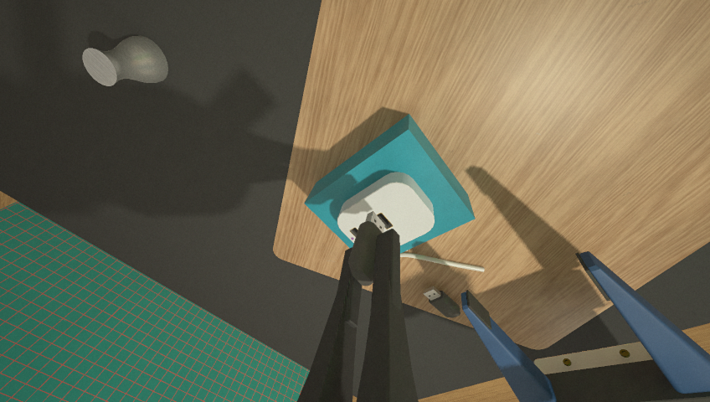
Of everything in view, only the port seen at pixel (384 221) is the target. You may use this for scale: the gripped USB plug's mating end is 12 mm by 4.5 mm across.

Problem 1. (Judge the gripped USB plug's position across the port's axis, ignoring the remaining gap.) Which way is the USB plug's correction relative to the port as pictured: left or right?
Right
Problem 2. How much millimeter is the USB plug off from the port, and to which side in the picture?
4.9 mm to the left
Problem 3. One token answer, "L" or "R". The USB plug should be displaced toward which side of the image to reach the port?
R
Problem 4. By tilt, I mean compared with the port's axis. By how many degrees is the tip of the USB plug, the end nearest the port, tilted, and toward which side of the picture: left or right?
2° to the right
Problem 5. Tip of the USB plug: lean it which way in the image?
Left
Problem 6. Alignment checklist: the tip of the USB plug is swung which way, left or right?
right
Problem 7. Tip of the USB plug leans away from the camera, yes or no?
No
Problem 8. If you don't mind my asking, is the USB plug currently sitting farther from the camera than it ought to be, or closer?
closer
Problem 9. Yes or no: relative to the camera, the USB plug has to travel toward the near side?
No
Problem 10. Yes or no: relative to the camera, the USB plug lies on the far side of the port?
No
